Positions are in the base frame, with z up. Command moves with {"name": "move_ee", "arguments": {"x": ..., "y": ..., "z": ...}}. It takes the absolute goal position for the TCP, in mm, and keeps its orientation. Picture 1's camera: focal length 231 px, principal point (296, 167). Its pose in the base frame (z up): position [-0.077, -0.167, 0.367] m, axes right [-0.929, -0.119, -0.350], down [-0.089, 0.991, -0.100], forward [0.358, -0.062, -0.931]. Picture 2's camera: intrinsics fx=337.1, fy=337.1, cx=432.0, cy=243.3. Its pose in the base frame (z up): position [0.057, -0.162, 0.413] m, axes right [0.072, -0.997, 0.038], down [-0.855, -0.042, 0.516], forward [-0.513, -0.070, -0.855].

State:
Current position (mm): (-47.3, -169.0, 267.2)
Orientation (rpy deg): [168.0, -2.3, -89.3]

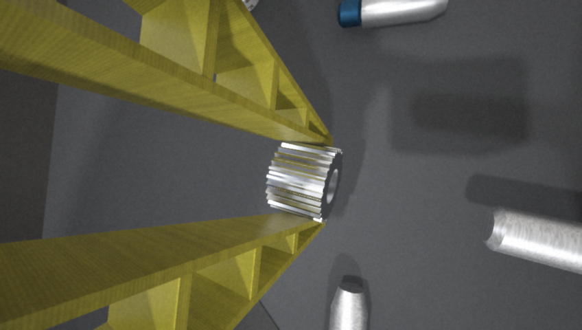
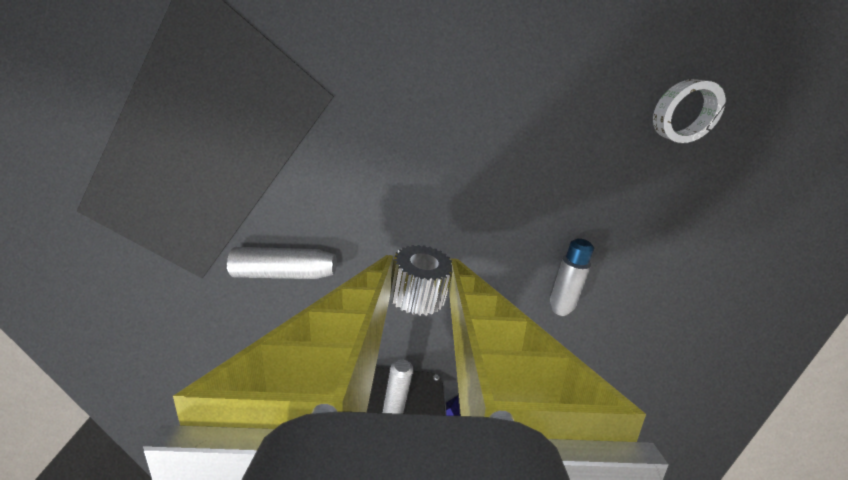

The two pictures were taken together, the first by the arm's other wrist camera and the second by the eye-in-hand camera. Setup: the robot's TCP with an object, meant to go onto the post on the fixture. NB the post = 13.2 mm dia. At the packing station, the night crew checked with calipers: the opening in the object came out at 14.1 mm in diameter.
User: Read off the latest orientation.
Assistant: [168.0, -2.3, -89.3]

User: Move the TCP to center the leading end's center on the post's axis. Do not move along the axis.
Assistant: {"name": "move_ee", "arguments": {"x": -47.2, "y": -168.2, "z": 272.8}}

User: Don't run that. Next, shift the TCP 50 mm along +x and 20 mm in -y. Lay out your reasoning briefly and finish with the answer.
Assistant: Now at (-47.3, -169.0, 267.2)
Move by (50.0, -20.0, 0.0)
x: -47.3 + 50.0 = 2.7
y: -169.0 - 20.0 = -189.0
z: 267.2 + 0.0 = 267.2
Answer: {"name": "move_ee", "arguments": {"x": 2.7, "y": -189.0, "z": 267.2}}
